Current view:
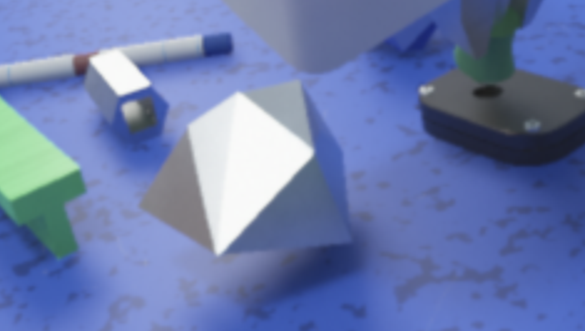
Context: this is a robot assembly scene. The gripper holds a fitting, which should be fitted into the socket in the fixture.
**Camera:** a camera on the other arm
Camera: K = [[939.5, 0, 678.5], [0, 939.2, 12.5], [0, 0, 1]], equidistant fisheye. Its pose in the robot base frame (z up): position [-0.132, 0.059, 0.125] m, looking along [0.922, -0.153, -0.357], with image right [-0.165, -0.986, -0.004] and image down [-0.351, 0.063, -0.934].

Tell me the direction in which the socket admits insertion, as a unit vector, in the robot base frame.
[0.00, 0.00, -1.00]
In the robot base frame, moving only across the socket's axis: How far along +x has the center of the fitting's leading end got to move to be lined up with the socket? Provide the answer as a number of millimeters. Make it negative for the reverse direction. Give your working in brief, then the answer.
Move right ≈ 0.7 mm, along [0.06, -1.00, 0.00]
Move farther from the camera ≈ -2.1 mm, along [1.00, 0.06, 0.00]
x: 0.7 × 0.06 + -2.1 × 1.0 = -2.1 mm
Answer: -2.1
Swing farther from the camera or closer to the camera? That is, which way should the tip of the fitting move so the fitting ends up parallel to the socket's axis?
Closer
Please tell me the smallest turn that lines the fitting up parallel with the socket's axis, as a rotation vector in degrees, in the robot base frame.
[-7, 22, 0]
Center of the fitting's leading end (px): (483, 73)
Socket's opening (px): (487, 91)
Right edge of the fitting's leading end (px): (497, 73)
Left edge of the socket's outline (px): (472, 93)
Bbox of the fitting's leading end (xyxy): [470, 64, 497, 83]
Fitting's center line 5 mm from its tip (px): (484, 61)
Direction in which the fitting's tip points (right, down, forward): [-0.18, 0.73, 0.65]
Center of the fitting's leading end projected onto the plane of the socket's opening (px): (485, 88)
